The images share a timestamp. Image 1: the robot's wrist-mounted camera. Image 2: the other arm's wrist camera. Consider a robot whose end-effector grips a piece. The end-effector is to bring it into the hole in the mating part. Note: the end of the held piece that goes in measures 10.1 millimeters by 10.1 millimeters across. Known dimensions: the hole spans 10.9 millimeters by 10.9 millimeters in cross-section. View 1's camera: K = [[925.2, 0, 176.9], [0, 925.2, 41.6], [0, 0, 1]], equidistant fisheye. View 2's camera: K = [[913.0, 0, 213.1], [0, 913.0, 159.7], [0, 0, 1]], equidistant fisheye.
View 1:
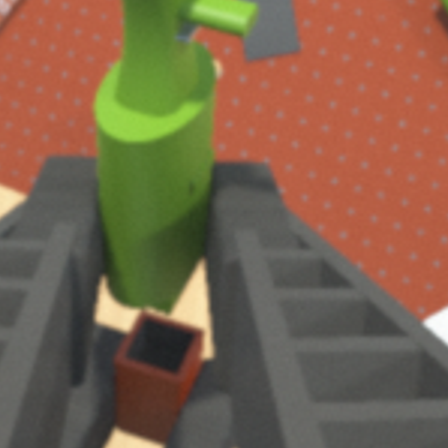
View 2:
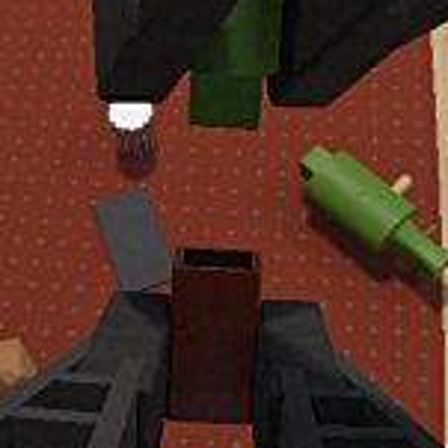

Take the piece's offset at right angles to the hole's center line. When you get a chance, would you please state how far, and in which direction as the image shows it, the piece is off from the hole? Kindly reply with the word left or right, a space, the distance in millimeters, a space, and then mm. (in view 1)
left 1.3 mm

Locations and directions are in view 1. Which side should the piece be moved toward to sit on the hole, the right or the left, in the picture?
right

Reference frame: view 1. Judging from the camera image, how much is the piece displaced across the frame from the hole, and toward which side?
1.3 mm toward the left

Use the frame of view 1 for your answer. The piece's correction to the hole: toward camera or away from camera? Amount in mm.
Away from camera, 3.8 mm.

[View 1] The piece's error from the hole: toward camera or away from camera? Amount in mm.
Toward camera, 3.8 mm.

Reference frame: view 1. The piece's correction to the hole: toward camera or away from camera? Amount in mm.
Away from camera, 3.8 mm.

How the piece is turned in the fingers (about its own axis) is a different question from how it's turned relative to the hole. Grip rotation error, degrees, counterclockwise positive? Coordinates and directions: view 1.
-23.4°

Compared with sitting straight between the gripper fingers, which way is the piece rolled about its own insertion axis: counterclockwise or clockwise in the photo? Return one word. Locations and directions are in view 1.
clockwise

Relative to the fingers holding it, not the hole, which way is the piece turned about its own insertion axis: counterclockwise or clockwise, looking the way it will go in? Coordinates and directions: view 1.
Clockwise

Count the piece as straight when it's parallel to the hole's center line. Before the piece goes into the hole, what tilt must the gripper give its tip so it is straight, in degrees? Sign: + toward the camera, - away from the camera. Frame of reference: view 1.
+2.8°

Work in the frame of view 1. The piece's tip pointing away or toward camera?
away

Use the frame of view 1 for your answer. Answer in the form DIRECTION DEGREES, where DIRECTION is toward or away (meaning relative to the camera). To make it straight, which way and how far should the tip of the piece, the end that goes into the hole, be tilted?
toward 2.8
